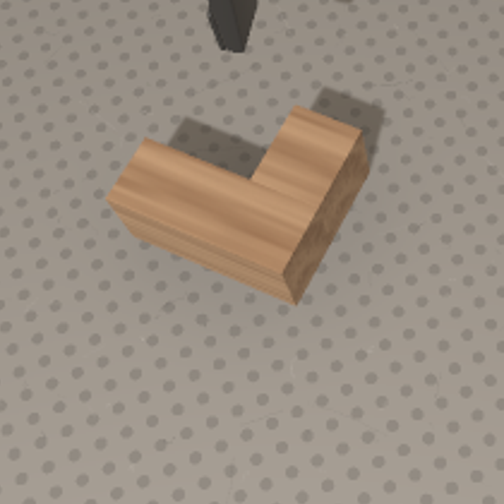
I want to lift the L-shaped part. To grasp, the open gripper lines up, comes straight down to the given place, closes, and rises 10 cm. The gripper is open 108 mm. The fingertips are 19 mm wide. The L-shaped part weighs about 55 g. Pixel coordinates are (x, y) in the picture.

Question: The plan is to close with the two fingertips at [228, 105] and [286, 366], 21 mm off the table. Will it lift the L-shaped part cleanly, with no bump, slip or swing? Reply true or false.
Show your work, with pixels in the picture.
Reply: Way in: clear.
The fingers overlap it by 11 mm from their tips.
Width at the pads: 48 mm
Once gripped, the pads press on it about 20° from head-on.
Weight: about 55 g
Center of mass: [251, 207], 11 mm horizontally from the middle of where it's gripped
The pads can hold that.
Answer: true
